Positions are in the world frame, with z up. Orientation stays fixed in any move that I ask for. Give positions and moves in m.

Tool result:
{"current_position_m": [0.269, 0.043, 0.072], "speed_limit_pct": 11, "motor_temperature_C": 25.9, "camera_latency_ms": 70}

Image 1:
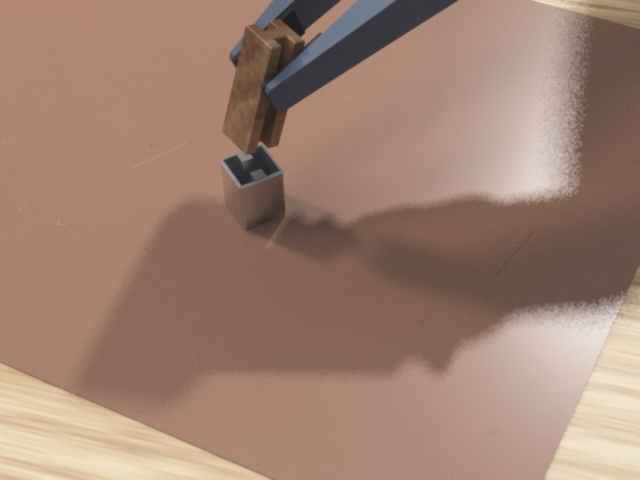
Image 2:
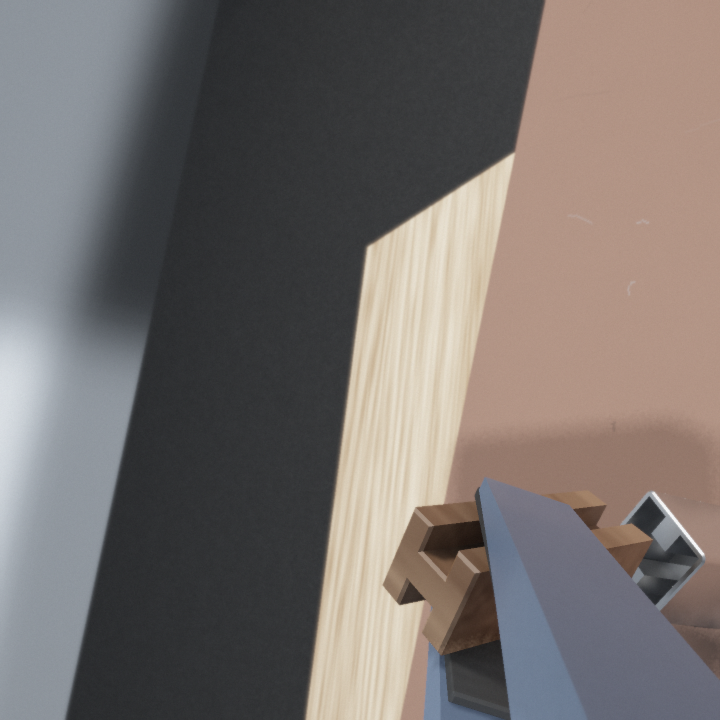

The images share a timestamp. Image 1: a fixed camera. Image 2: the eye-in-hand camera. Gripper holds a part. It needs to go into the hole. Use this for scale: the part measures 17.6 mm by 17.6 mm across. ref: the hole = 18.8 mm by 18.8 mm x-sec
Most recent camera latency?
70 ms
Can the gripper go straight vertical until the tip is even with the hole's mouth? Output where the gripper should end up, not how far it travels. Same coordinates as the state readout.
[0.269, 0.043, 0.057]
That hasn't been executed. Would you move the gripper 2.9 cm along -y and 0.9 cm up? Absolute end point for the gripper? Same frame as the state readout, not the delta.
[0.269, 0.014, 0.081]
